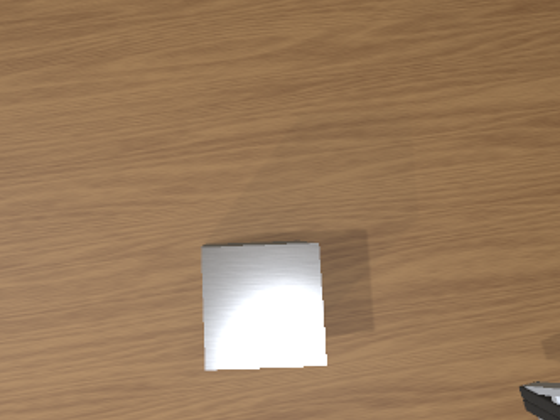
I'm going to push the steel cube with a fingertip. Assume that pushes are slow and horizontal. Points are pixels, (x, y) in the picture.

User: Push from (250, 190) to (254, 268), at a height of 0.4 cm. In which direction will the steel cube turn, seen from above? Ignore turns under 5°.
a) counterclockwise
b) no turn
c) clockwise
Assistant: b

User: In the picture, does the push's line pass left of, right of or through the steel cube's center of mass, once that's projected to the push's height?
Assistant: Through it

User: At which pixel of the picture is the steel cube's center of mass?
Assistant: (257, 297)

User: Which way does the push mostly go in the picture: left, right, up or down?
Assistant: down
